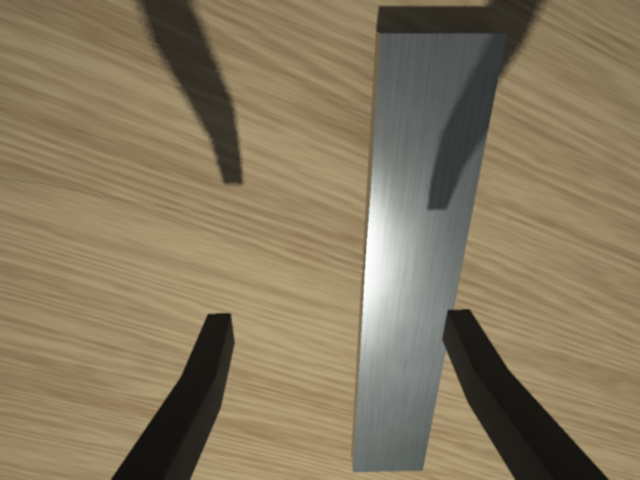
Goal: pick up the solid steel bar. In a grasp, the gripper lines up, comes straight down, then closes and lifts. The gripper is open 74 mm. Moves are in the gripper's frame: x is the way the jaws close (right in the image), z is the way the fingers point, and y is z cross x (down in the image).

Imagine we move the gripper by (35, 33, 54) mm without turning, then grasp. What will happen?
It's held firmly, and lifts cleanly.

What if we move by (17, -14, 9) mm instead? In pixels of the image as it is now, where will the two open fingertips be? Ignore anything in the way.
(281, 280) and (490, 277)

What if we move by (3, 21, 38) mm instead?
(257, 308) and (421, 306)

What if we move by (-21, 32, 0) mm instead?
(186, 394) and (378, 390)

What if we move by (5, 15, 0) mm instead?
(251, 360) and (453, 356)

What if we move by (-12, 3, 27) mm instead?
(214, 290) and (396, 287)

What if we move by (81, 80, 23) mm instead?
(423, 421) and (572, 418)

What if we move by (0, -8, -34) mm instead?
(211, 391) and (483, 385)
